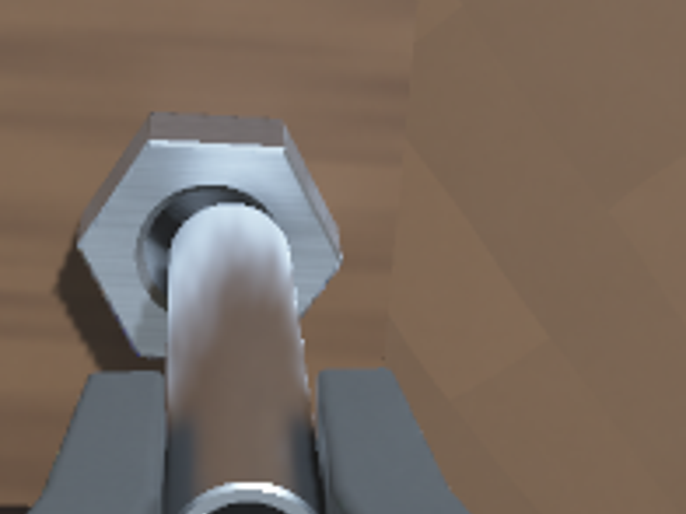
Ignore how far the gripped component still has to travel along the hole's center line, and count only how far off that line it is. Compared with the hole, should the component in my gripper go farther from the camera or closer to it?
It should go farther from the camera.
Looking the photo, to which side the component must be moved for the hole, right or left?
Left
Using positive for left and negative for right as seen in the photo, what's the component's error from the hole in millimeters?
-2 mm
